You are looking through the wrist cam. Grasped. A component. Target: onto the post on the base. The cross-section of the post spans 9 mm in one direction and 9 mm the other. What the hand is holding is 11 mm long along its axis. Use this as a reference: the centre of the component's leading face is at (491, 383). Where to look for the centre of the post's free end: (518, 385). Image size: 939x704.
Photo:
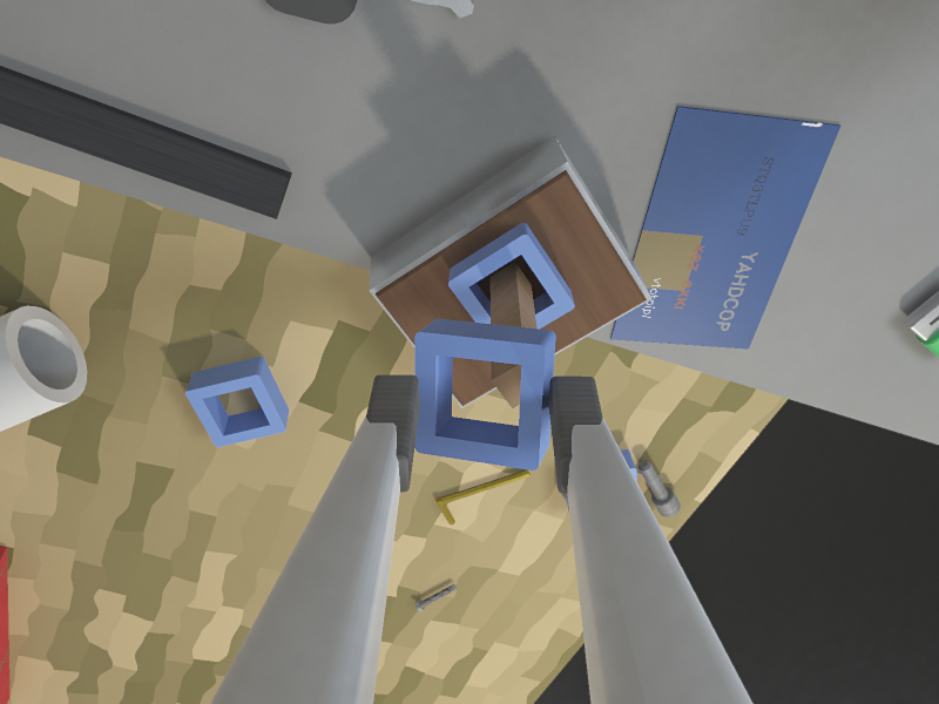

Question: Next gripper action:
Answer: Tilt the component's rear end 15° to the right and 10° away from the viewer, pivoting on its leading end. Turn it 34° anticlockwise, as seen from its rear end. Move the component 6 mm to the right and 4 mm away from the viewer. Then slide it straight on.
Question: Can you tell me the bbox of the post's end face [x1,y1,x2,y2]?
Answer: [491, 361, 545, 408]
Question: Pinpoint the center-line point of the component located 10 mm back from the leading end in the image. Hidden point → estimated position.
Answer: (478, 399)
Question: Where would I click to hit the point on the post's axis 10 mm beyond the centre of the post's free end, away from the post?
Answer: (520, 407)
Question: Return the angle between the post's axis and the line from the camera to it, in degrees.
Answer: 29°
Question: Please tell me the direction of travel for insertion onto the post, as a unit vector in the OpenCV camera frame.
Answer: [0.02, -0.45, 0.89]
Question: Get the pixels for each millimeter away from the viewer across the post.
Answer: 3.8
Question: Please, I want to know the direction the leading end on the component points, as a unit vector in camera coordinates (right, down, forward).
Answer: [0.29, -0.28, 0.91]
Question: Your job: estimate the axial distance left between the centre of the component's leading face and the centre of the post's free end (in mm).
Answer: 6 mm
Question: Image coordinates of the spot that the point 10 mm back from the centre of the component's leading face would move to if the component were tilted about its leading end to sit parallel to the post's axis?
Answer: (491, 407)
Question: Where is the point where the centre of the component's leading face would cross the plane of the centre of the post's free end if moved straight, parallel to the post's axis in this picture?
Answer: (491, 371)
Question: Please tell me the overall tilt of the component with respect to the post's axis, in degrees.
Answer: 18°
